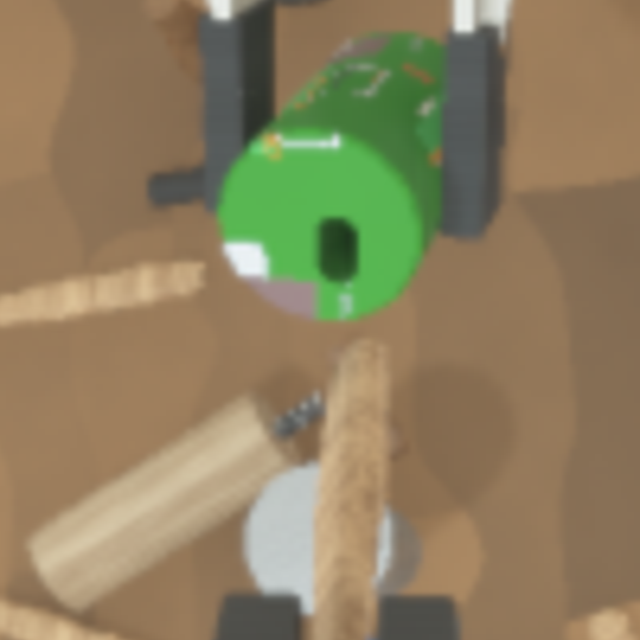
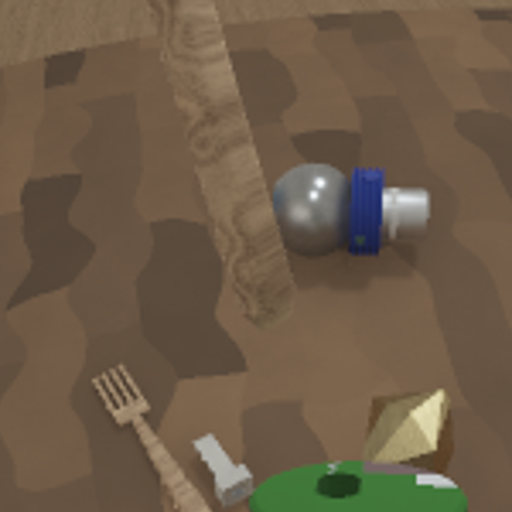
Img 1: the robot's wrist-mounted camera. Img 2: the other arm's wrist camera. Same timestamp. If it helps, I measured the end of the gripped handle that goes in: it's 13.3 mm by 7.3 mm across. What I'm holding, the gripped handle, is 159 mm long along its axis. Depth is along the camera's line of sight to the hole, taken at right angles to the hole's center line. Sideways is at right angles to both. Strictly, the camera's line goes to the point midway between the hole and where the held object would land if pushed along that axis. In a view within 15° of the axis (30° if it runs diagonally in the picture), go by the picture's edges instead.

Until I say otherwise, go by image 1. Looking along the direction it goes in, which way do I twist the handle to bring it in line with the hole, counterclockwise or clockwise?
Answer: Twist it 27° counterclockwise.
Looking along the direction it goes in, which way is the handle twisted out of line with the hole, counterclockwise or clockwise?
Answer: It's twisted 27° clockwise out of line.
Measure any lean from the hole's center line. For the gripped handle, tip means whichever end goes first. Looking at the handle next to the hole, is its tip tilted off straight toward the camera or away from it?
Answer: Its tip is tilted off away from the camera.
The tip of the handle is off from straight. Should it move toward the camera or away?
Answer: toward
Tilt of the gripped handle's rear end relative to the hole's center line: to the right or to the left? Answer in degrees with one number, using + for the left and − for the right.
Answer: -7
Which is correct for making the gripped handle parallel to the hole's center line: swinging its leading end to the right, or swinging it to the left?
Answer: Right
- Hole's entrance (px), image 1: [337, 250]
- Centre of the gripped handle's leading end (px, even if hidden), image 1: [359, 366]
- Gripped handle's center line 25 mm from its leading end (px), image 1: [355, 416]
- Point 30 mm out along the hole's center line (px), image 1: [290, 322]
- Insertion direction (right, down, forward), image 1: [0.24, -0.59, 0.77]
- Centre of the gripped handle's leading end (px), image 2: [275, 321]
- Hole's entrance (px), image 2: [338, 485]
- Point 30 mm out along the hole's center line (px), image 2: [338, 329]
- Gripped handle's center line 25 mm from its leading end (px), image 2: [237, 197]
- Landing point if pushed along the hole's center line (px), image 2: [278, 473]
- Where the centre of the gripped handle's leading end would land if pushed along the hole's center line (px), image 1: [400, 289]
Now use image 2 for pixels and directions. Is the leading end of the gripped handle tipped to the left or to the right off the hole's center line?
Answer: Right
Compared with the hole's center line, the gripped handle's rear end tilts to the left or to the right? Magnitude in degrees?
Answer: Left, 15°
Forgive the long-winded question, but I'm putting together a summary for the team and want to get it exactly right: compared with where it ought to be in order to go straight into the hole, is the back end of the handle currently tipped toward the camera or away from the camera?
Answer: Toward
